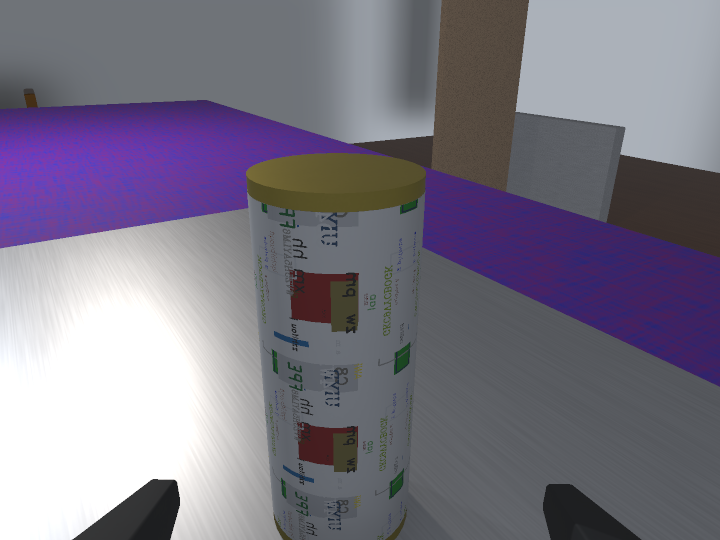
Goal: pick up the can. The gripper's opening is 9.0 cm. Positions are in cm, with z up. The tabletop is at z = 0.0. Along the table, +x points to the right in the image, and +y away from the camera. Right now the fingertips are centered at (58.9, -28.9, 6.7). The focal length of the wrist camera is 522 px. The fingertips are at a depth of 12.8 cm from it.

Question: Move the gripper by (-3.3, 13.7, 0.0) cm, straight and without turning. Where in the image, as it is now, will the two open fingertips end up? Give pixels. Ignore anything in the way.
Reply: (201, 270) and (386, 271)

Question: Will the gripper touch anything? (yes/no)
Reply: yes
